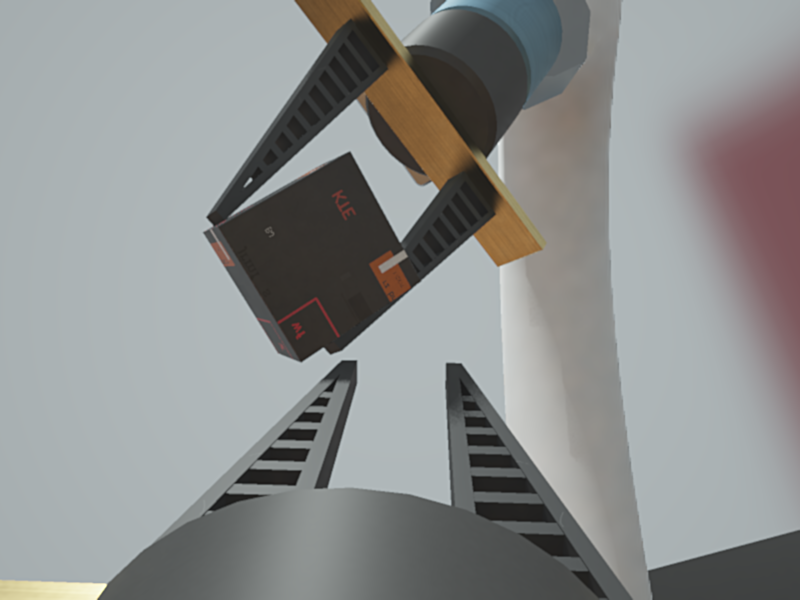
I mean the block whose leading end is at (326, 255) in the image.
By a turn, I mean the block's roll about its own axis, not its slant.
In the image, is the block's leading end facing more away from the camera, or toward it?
Toward
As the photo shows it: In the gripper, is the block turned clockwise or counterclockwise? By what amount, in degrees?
11° clockwise
